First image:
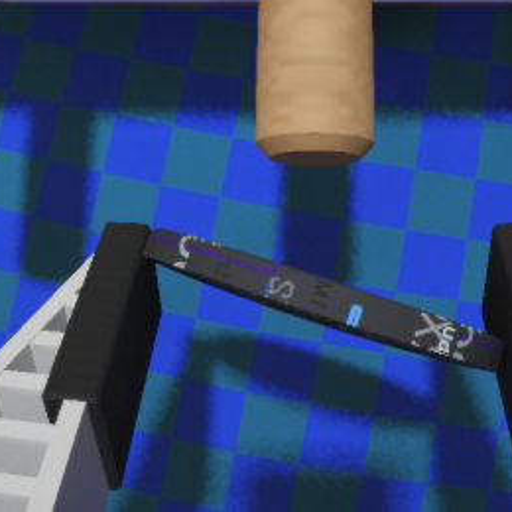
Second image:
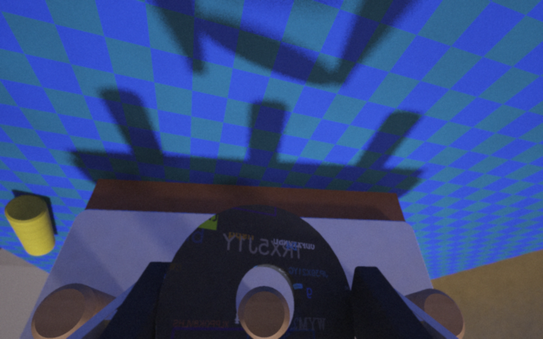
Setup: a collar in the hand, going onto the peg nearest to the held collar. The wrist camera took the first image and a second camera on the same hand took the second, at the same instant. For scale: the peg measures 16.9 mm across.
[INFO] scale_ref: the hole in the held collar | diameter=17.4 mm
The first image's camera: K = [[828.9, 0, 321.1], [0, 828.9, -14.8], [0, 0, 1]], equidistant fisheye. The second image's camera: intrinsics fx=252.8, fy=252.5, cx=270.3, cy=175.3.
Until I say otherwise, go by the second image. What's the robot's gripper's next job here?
Tilt the collar's tail end 18.6° left and 2.1° toward the top of the picture, pivoting on its leading end. Shift the collar 1.6 mm right and 0.7 mm toward the bottom of the picture. Then push it straight on.

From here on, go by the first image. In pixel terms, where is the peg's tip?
(314, 158)

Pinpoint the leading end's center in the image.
(326, 292)

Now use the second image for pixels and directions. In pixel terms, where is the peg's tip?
(264, 313)

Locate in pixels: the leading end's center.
(263, 302)

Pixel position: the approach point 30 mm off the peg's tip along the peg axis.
(275, 298)

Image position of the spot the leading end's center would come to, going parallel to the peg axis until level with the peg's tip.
(259, 310)

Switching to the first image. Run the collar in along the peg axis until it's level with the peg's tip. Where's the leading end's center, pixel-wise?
(326, 159)

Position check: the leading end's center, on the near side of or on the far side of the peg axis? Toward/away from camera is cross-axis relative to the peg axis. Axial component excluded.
far side

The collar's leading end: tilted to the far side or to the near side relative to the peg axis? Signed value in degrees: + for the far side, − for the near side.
2.3
